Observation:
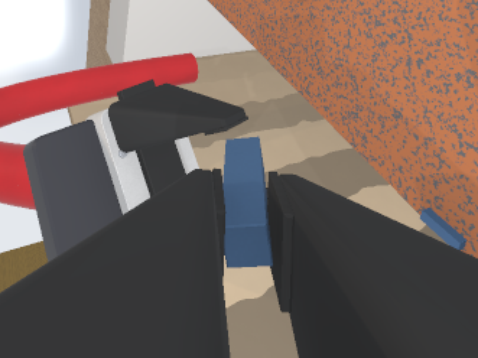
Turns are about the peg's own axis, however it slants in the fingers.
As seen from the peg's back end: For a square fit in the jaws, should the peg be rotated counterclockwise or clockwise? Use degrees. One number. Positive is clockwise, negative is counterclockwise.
11
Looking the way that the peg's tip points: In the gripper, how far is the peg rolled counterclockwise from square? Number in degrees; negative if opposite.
11
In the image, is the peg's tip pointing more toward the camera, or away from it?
Away
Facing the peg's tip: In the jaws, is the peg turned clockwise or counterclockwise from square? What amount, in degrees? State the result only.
Clockwise, 11°
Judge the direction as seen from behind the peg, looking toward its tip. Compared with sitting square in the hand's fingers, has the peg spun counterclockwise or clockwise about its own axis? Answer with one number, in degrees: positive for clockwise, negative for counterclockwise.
-11
